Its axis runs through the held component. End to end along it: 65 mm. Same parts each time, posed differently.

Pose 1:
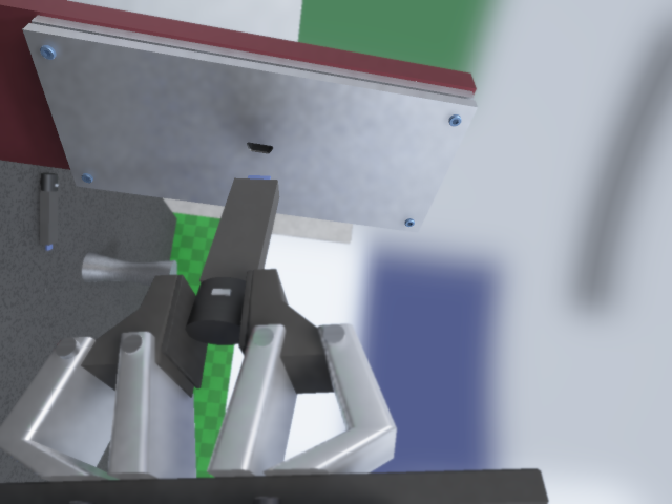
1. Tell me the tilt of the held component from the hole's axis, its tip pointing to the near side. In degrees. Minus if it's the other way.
-4
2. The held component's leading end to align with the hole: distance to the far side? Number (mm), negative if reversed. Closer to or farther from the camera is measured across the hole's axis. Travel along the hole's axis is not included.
-6
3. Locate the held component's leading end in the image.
(260, 178)
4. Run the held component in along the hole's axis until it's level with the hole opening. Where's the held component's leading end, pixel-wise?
(262, 162)
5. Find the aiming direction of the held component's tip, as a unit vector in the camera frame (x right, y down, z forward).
[0.06, -0.72, 0.70]

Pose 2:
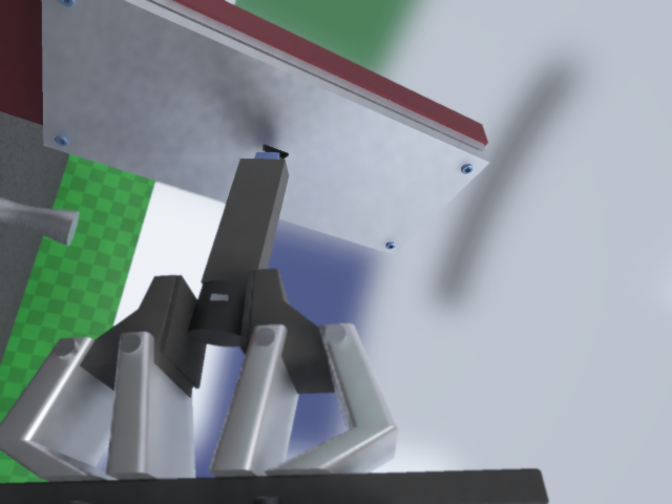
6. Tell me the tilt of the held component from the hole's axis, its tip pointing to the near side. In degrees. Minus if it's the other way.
5
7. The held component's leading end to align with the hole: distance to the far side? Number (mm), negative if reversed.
1
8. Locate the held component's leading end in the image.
(268, 154)
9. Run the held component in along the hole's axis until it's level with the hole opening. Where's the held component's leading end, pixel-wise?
(268, 149)
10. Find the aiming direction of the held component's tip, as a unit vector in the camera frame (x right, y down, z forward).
[0.13, -0.83, 0.54]

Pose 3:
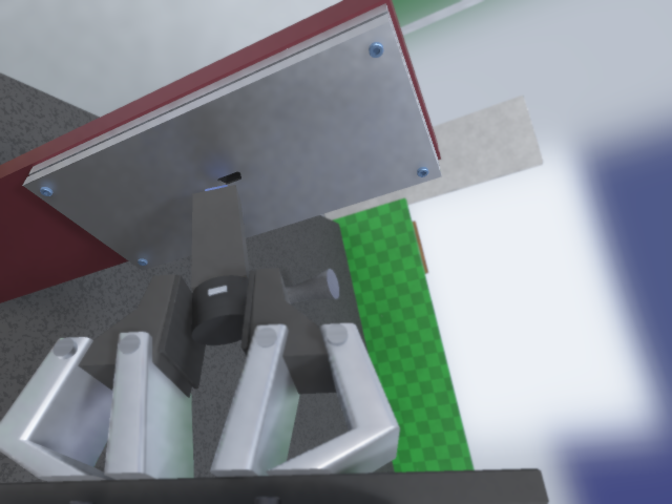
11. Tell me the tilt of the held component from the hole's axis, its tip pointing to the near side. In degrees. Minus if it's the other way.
-15
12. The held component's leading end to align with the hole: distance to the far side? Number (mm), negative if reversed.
-4
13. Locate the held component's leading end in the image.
(216, 189)
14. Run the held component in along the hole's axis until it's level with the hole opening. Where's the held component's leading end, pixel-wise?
(217, 183)
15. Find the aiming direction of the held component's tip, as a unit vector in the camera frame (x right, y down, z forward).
[-0.21, -0.65, 0.73]

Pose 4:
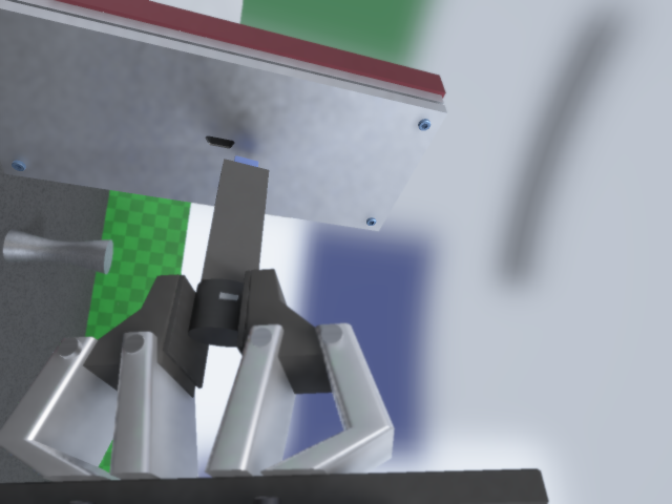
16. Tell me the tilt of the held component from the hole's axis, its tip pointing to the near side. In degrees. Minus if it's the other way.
1
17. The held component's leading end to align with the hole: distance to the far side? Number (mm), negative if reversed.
-4
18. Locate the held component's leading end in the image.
(246, 160)
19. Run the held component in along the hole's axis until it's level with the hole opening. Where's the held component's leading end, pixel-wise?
(246, 156)
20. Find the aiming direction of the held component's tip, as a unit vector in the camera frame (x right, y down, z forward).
[-0.01, -0.81, 0.59]

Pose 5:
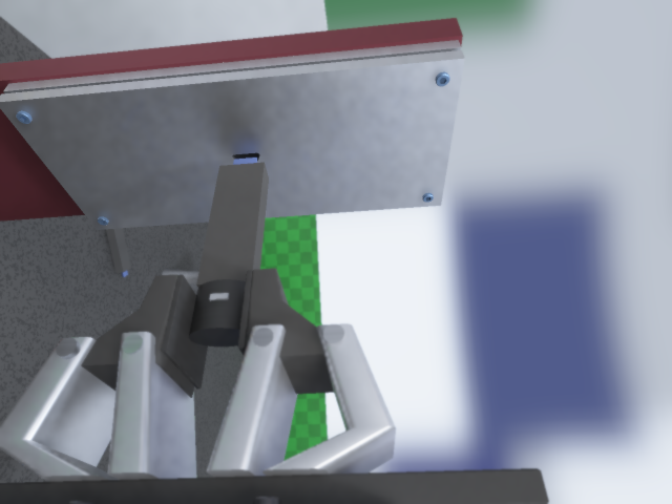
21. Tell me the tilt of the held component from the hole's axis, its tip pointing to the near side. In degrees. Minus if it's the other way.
0
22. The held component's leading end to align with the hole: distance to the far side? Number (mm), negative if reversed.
0
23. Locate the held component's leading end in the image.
(246, 160)
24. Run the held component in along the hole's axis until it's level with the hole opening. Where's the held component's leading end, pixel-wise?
(246, 158)
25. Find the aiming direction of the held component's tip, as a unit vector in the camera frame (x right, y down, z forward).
[-0.01, -0.81, 0.59]

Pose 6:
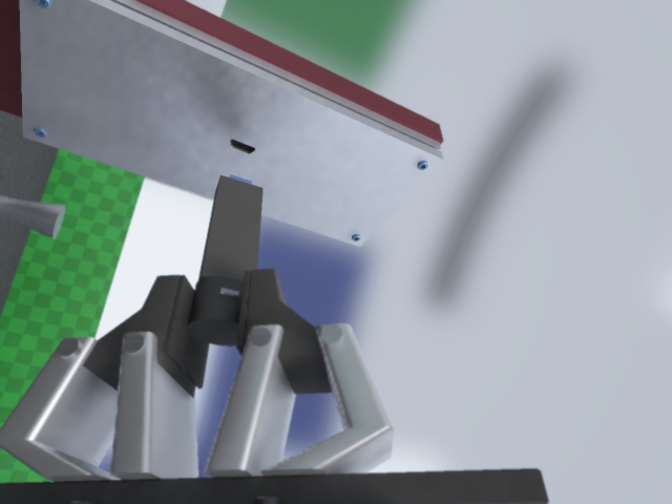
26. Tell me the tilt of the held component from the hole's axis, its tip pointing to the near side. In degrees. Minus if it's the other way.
-10
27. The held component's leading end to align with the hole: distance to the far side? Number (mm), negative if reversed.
-4
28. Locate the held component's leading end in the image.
(240, 180)
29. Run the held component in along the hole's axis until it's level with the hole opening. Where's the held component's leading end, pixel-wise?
(244, 157)
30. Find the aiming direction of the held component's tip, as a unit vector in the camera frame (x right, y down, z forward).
[-0.06, -0.70, 0.71]

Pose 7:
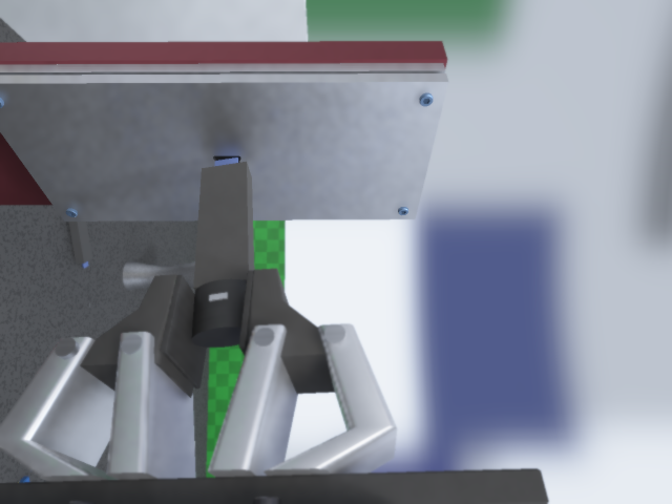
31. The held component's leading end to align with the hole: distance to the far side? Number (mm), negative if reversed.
0
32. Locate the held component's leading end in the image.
(227, 161)
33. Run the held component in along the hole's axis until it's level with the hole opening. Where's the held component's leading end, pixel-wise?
(227, 160)
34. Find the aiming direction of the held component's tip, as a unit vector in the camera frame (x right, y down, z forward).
[-0.12, -0.80, 0.58]

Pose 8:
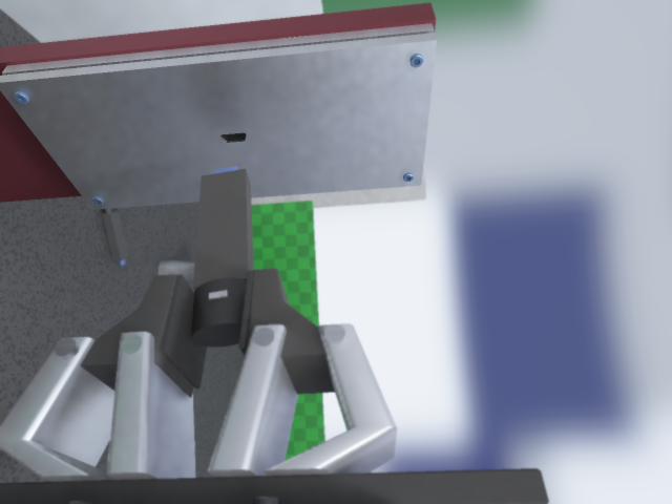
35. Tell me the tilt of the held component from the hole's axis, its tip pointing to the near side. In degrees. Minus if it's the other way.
-6
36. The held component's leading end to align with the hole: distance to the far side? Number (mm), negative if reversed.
-3
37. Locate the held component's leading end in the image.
(226, 170)
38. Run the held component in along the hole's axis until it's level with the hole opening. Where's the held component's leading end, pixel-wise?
(231, 144)
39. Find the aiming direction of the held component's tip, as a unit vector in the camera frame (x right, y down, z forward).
[-0.13, -0.76, 0.64]
